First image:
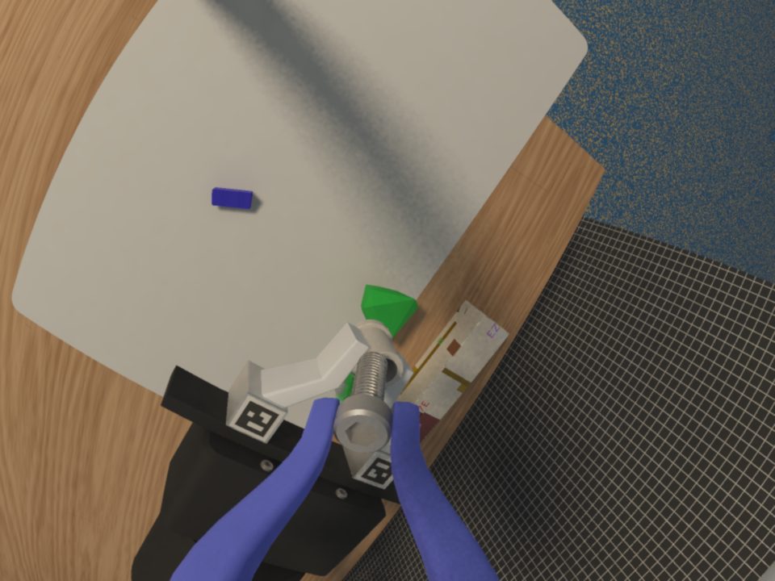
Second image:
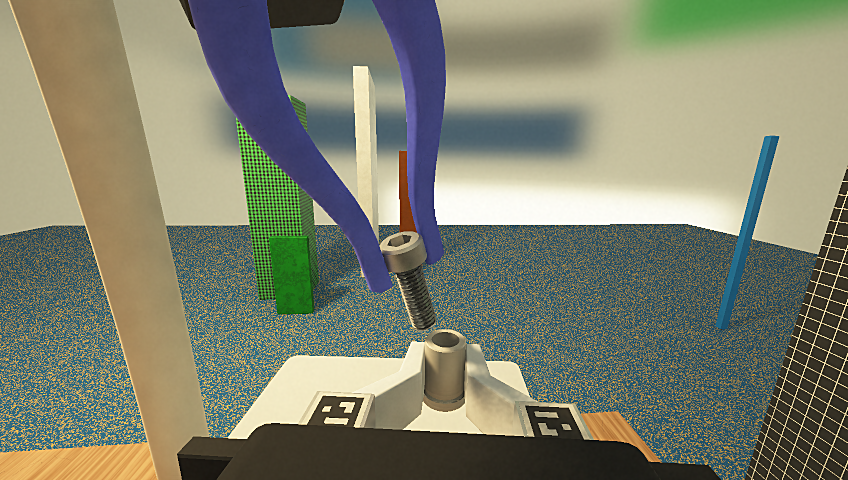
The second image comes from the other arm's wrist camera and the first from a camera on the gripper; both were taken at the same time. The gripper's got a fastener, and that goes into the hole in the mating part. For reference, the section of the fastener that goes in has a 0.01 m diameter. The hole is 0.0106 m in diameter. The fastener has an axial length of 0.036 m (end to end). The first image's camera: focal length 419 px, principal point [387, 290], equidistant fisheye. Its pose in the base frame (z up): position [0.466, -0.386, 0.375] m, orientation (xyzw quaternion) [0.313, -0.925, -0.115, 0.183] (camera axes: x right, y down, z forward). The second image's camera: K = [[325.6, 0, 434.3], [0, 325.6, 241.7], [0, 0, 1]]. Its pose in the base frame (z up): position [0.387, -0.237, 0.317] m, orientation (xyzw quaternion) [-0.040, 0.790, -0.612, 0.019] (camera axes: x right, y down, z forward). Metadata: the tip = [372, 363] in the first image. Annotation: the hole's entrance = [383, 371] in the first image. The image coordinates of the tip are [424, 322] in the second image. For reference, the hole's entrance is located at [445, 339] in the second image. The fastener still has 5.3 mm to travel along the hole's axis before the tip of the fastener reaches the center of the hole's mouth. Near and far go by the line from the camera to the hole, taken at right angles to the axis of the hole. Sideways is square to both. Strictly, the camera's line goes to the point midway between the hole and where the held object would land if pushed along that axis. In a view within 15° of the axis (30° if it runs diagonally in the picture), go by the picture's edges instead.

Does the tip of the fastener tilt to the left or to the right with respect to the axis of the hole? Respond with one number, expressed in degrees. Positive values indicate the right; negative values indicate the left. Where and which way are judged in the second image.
+13
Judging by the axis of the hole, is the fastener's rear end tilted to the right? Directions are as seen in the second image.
no
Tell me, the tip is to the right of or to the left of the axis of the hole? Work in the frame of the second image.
left
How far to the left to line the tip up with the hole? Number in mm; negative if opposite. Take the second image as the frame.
-8.1
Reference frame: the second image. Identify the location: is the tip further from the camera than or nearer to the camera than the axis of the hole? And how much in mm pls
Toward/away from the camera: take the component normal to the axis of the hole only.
2.9 mm further
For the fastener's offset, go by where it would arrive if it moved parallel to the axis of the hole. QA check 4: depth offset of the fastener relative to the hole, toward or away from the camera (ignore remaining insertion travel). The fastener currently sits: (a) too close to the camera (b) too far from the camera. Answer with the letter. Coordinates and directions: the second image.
b
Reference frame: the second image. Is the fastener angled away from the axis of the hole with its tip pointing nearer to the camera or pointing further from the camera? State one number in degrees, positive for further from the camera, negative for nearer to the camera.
+11
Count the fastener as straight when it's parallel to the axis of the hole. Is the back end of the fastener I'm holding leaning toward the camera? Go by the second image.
Yes.
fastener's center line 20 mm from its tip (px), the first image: [367, 398]
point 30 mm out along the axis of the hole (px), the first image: [407, 421]
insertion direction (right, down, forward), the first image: [-0.25, -0.34, 0.91]
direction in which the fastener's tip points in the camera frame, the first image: [0.05, -0.37, 0.93]
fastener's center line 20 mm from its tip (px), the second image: [411, 280]
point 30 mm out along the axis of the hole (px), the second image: [447, 265]
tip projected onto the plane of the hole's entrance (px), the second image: [424, 334]
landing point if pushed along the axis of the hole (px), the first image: [369, 355]
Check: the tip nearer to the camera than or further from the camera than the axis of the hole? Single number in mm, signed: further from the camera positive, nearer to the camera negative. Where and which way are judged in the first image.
-8.4
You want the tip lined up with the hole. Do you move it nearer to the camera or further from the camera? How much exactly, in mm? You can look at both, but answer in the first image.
8.4 mm further
